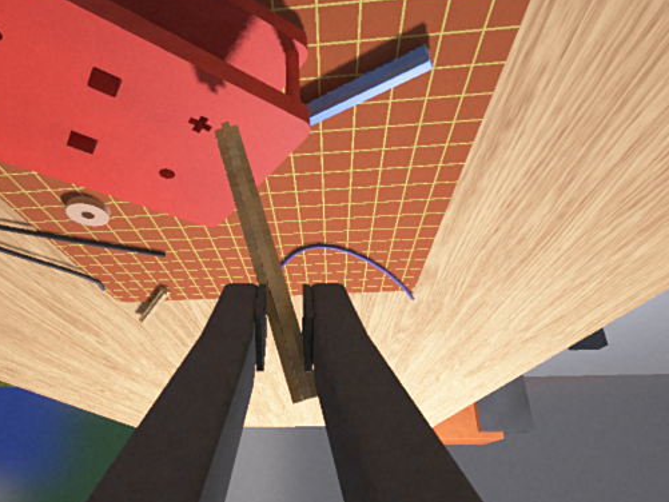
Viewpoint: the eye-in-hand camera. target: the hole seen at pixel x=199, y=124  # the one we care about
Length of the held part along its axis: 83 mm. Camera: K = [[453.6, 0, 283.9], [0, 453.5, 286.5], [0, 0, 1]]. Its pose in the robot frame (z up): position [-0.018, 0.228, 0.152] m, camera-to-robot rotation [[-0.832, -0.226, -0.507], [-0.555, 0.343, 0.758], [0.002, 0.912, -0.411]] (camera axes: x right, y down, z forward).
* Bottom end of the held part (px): (225, 129)
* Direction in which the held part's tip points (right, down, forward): [-0.28, -0.92, 0.28]
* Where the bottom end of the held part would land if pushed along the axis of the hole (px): (227, 106)
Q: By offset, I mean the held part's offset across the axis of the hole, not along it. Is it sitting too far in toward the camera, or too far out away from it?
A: Too far in toward the camera
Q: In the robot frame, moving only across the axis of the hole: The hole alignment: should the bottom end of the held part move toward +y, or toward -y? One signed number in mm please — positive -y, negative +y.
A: -12
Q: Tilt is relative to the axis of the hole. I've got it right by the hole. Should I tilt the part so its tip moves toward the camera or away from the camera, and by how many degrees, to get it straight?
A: Tip away from the camera, 4°
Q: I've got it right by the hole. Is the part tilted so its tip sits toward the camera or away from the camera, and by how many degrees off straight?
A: Tip toward the camera, 4°
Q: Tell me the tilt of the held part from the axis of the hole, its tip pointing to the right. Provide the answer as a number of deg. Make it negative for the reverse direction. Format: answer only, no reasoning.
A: -17
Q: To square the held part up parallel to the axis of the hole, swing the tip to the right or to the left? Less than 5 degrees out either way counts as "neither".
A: Right
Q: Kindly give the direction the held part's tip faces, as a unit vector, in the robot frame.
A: [0.30, 0.06, -0.95]
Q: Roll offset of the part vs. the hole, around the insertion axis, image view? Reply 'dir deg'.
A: ccw 33
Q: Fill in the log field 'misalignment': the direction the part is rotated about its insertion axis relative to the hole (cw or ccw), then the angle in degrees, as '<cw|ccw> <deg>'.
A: ccw 33
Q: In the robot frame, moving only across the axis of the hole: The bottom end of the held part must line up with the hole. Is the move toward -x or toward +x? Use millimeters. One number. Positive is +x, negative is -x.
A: 4
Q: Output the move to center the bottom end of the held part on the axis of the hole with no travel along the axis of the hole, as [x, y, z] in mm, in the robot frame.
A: [3.9, 11.7, 0.0]
